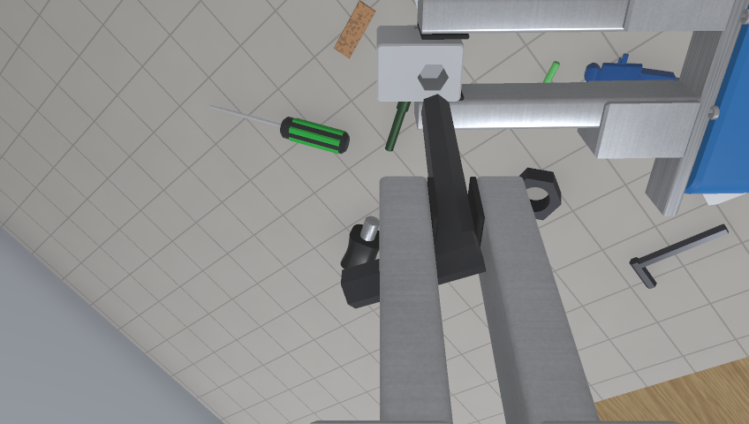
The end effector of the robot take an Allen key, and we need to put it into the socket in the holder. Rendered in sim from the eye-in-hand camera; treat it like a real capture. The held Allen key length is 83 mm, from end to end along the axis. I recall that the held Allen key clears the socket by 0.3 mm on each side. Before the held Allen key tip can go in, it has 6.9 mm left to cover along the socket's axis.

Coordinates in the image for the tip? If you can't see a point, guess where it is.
x=434, y=106
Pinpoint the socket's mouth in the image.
x=433, y=77
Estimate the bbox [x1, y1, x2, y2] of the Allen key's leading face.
[423, 95, 446, 117]
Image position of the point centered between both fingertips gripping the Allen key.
x=449, y=203
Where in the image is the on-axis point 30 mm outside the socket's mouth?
x=441, y=114
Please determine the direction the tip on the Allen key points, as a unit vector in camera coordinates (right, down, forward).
[0.02, -0.59, 0.81]
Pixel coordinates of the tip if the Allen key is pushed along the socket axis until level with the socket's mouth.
x=433, y=98
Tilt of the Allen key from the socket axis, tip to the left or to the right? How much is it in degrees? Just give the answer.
1° right
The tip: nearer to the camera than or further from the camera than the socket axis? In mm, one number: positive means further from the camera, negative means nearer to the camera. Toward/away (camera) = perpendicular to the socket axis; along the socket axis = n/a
+7
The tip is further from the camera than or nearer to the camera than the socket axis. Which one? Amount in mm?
7 mm further
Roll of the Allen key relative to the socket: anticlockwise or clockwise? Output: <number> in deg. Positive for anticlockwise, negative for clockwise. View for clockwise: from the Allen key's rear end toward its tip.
+22
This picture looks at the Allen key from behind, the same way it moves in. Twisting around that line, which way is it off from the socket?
Counterclockwise.
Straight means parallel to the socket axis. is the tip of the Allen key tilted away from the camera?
no
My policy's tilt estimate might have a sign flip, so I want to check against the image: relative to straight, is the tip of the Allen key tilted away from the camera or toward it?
The tip is tilted toward the camera.
